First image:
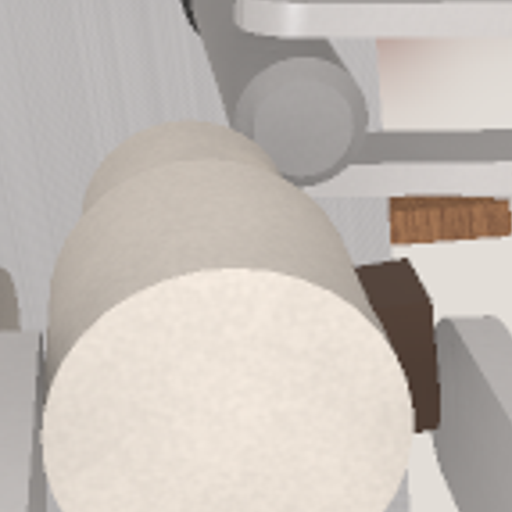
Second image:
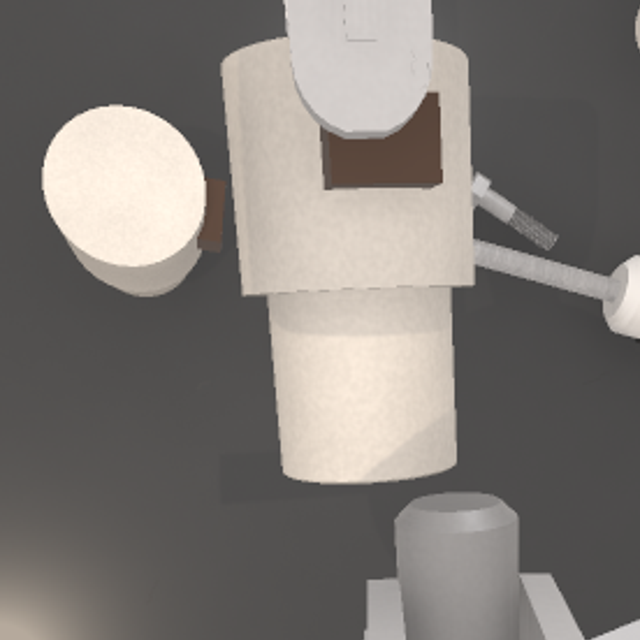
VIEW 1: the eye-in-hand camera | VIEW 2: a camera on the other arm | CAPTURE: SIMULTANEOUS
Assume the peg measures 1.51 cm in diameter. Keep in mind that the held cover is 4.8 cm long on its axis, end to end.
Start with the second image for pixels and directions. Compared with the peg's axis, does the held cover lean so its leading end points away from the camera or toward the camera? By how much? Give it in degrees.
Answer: 0°

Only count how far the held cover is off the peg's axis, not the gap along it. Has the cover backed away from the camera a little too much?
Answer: Yes

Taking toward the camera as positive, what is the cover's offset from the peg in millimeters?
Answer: -12.2 mm
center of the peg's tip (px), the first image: (303, 128)
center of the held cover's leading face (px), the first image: (185, 220)
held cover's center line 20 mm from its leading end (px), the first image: (199, 293)
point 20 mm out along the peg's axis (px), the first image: (333, 190)
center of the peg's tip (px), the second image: (455, 501)
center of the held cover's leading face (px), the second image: (370, 467)
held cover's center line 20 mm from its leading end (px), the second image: (360, 313)
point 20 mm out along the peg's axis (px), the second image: (449, 333)
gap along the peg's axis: 2.7 mm
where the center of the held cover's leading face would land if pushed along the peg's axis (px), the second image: (371, 486)
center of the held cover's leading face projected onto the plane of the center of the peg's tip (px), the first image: (184, 212)

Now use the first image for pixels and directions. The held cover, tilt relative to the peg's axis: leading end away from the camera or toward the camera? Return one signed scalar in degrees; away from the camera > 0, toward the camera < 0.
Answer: 0

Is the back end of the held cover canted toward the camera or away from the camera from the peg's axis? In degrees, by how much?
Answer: 0°
